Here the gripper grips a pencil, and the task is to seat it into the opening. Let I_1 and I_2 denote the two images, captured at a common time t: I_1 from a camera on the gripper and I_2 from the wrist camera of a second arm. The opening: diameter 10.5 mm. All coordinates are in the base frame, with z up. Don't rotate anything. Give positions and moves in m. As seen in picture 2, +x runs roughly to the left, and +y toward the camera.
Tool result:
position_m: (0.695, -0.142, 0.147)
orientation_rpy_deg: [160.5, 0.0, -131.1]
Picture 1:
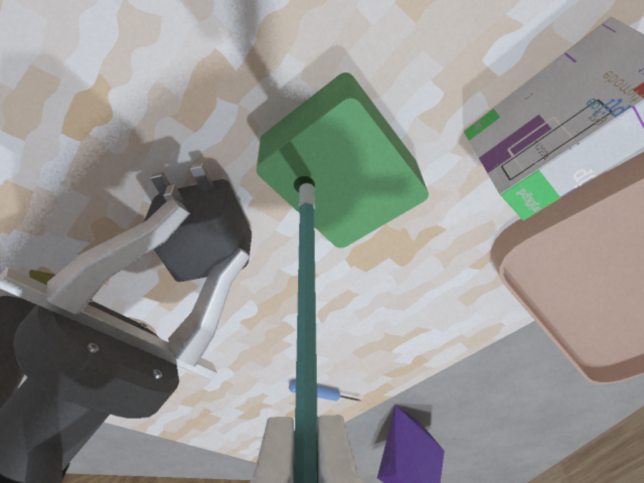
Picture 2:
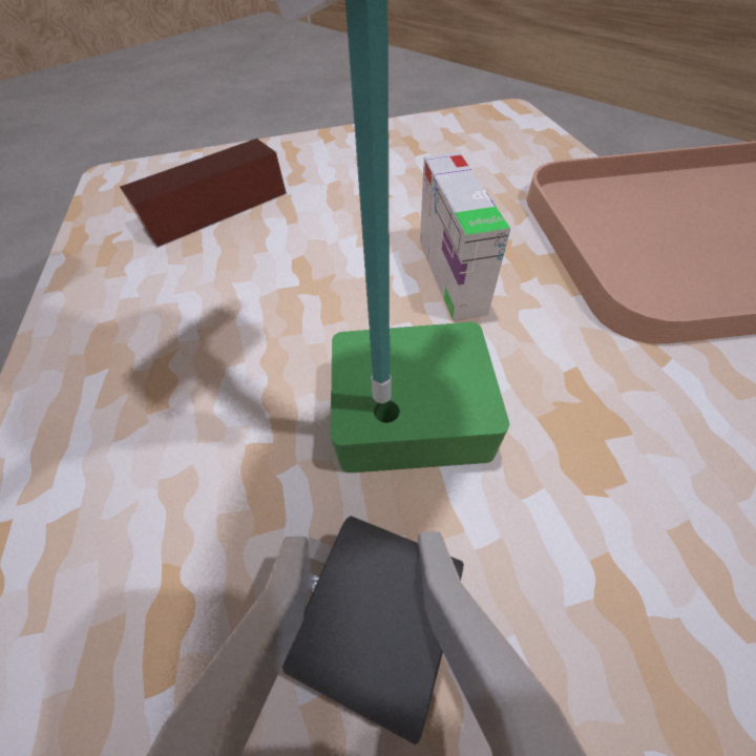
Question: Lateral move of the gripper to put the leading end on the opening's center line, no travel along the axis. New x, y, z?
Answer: (0.694, -0.139, 0.147)
